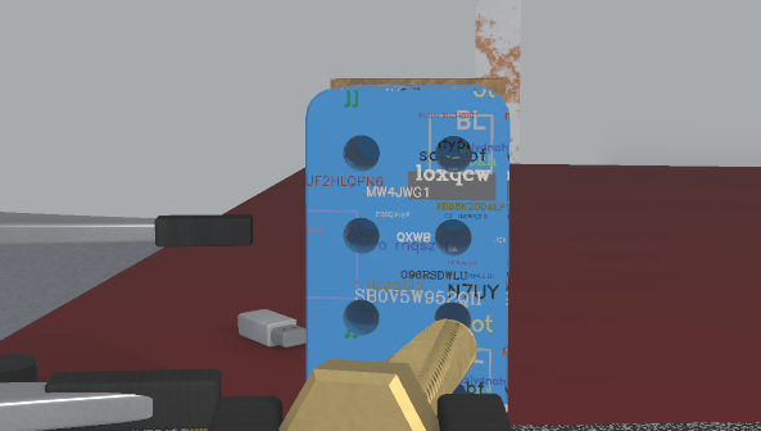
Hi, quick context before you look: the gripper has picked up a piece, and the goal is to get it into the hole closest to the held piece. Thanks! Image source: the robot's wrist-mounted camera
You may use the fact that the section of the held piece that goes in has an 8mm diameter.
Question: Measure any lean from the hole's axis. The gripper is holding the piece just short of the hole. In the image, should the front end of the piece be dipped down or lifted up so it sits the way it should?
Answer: up
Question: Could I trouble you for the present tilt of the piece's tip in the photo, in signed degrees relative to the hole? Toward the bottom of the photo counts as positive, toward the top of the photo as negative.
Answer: +7°
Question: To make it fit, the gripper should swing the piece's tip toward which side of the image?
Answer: Left
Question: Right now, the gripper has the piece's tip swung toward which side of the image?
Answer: Right
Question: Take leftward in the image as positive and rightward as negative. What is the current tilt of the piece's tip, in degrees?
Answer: -8°
